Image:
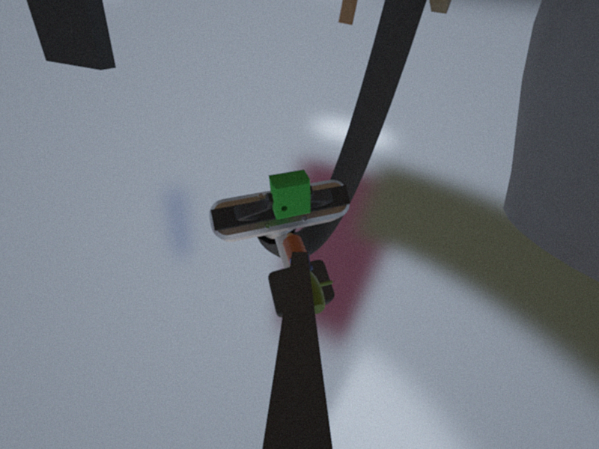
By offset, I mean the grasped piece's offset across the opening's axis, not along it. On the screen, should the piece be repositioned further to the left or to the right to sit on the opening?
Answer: It should be repositioned further to the right.
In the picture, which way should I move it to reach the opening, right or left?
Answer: right
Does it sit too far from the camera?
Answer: Yes.
